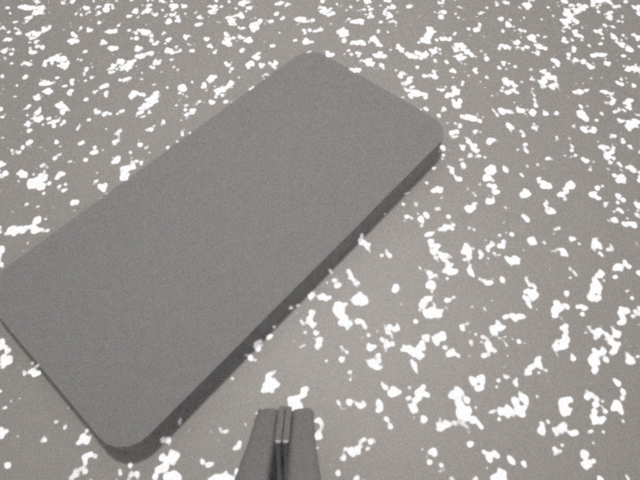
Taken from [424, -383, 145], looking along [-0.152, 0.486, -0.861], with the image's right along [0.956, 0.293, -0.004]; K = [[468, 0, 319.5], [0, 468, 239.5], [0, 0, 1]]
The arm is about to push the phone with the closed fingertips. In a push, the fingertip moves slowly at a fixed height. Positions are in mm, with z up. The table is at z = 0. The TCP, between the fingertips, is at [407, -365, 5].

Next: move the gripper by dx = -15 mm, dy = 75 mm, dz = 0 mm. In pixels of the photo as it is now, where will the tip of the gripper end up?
[315, 202]

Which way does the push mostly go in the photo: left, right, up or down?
up

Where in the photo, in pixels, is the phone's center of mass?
[241, 208]

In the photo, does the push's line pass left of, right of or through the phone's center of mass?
Right of it

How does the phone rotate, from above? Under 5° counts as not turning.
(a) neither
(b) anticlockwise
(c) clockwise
b

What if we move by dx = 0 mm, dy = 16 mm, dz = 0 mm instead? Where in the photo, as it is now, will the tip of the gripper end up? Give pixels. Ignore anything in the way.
[304, 368]

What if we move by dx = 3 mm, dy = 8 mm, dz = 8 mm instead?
[304, 393]

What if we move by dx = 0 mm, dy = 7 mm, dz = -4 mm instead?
[295, 401]
